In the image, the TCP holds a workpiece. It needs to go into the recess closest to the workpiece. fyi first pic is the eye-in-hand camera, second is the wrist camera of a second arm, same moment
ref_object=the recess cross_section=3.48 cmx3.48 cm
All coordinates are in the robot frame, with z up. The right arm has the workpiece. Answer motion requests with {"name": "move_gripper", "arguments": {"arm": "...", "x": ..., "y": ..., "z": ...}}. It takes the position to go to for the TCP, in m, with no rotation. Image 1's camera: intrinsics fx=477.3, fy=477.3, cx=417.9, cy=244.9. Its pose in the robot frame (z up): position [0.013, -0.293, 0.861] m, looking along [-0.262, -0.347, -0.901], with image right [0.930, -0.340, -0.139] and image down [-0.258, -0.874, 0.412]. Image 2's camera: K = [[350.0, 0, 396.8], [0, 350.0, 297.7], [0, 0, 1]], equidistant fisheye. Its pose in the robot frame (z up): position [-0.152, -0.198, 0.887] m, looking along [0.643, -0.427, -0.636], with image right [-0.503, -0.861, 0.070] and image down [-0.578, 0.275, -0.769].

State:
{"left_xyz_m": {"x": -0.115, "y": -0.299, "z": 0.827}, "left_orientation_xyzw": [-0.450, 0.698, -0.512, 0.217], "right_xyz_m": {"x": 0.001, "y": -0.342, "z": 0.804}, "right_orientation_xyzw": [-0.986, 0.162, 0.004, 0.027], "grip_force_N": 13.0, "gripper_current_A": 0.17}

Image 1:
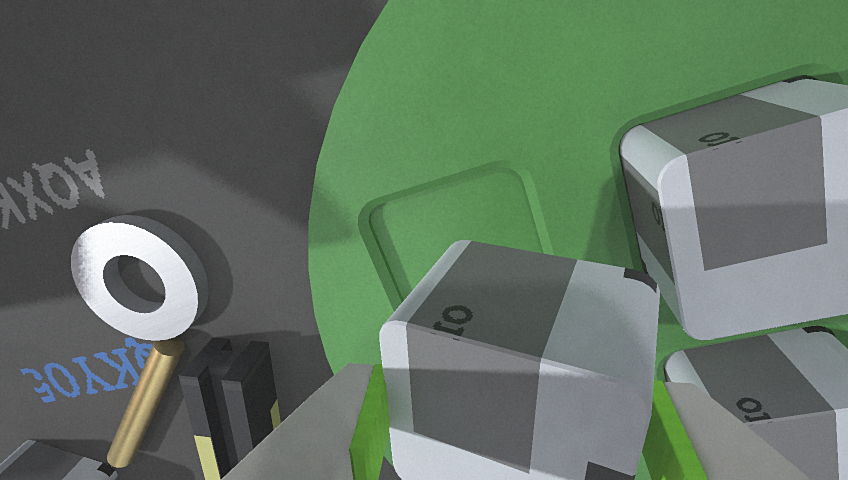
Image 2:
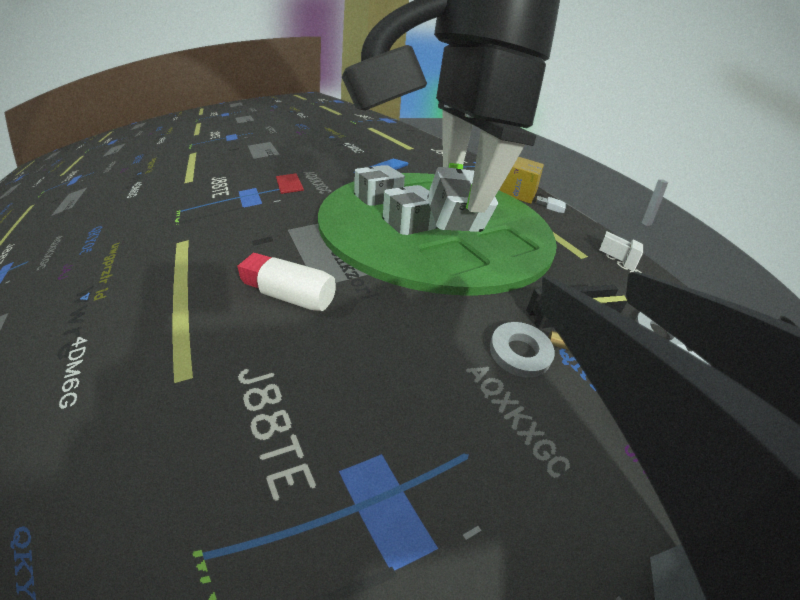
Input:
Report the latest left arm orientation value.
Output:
[-0.450, 0.698, -0.512, 0.217]
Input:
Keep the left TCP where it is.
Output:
{"name": "move_gripper", "arguments": {"arm": "left", "x": -0.115, "y": -0.299, "z": 0.827}}
